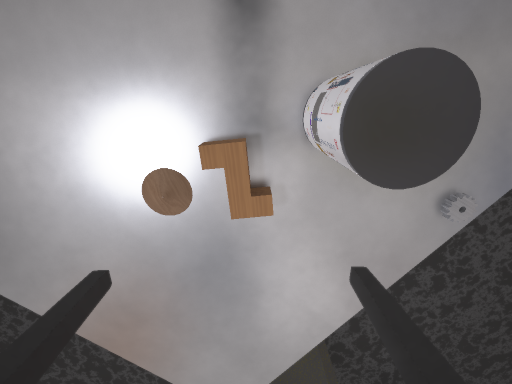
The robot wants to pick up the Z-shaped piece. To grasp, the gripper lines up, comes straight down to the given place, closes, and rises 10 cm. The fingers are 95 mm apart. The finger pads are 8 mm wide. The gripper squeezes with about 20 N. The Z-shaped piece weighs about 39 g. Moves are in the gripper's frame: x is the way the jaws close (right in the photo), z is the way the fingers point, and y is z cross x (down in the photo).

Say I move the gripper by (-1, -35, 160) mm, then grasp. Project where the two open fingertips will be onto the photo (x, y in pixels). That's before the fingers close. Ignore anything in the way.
(192, 137) and (290, 136)

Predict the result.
A finger catches its edge, and pushes it aside.

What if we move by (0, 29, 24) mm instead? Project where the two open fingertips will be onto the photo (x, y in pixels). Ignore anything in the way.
(146, 292) and (326, 289)

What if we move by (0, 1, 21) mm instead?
(135, 250) and (333, 247)

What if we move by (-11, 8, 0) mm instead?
(87, 293) and (321, 290)

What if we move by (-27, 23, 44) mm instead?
(112, 260) and (272, 258)
